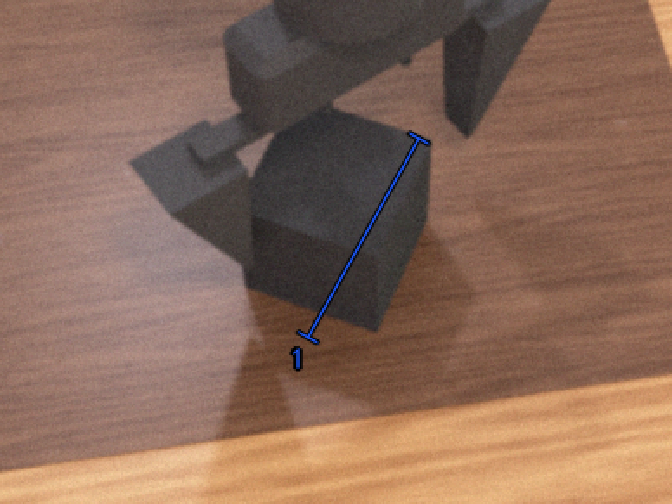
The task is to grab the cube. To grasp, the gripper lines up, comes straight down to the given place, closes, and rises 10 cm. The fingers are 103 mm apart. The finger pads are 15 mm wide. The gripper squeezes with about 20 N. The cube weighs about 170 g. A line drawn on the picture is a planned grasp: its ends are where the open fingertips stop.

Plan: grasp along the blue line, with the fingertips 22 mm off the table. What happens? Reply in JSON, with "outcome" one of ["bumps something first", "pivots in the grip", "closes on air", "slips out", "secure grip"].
{"outcome": "secure grip"}
